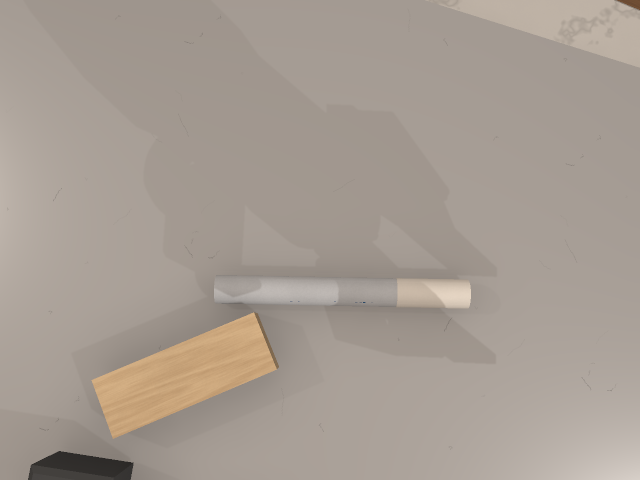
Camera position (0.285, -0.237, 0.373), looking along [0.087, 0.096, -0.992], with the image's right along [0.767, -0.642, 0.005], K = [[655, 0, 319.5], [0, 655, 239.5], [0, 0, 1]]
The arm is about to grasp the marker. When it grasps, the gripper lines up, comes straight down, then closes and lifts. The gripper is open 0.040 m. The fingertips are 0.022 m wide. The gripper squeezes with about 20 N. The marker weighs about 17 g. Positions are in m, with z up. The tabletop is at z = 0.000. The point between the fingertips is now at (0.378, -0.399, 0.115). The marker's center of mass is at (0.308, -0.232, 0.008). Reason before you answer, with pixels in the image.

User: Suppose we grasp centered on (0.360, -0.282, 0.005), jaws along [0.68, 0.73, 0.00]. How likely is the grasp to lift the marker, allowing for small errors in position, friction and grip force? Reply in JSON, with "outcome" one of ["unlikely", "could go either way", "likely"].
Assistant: Open fingertips: (468, 336) and (470, 265)
Their height above the table: 0.005 m
Way in: clear.
The fingers overlap it by 0.011 m from their tips.
Width at the pads: 0.015 m
Once gripped, the pads press on it head-on.
Weight: about 17 g
Center of mass: (342, 291), 0.066 m horizontally from the middle of where it's gripped
The pads can hold that.
Answer: {"outcome": "likely"}
